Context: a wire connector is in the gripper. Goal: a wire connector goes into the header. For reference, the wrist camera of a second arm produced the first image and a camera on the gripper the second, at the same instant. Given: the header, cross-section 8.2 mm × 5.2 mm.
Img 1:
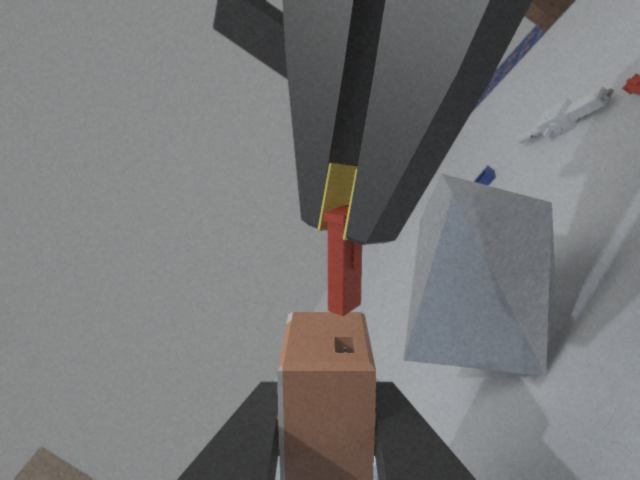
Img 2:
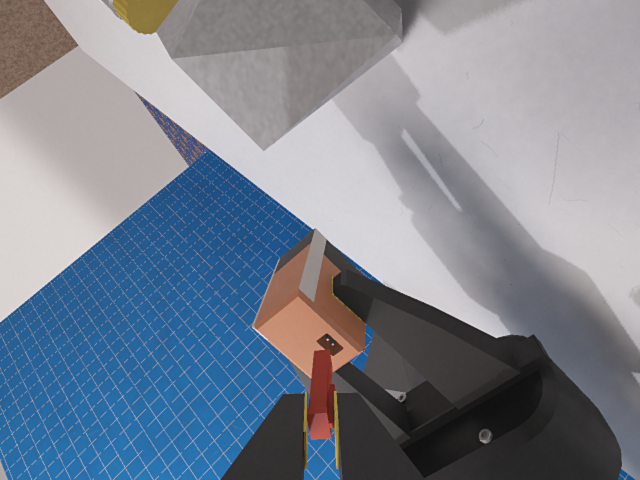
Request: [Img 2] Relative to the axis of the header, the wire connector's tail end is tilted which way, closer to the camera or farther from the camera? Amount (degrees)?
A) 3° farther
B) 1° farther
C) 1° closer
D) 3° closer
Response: A
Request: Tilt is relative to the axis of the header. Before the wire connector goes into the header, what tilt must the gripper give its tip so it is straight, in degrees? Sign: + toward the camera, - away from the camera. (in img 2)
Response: -3°
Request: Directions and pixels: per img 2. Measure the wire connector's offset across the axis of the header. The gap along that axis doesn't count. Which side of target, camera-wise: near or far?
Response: Near.
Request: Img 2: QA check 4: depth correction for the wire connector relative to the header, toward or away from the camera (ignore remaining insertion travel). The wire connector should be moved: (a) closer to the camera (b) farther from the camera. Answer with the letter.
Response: b
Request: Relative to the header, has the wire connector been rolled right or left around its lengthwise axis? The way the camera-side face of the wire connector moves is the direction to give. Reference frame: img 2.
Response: right
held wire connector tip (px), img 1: [344, 308]
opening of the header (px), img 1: [345, 344]
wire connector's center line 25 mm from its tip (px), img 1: [345, 210]
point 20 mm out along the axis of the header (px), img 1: [345, 267]
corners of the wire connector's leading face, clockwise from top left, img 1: [326, 311], [345, 299], [361, 305], [343, 317]
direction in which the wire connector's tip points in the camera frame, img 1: [0.00, 0.96, 0.29]
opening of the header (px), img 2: [329, 344]
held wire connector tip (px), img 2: [323, 359]
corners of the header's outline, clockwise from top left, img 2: [315, 341], [327, 332], [344, 348], [332, 356]
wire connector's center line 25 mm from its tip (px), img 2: [318, 426]
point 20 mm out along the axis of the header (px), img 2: [324, 388]
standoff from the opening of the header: 9 mm
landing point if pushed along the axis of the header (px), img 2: [325, 341]
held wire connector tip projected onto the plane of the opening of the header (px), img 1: [344, 341]
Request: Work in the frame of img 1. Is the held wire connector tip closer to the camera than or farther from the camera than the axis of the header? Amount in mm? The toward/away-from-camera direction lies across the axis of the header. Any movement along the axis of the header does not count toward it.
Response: farther, 2 mm
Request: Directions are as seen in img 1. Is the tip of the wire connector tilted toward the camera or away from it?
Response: away
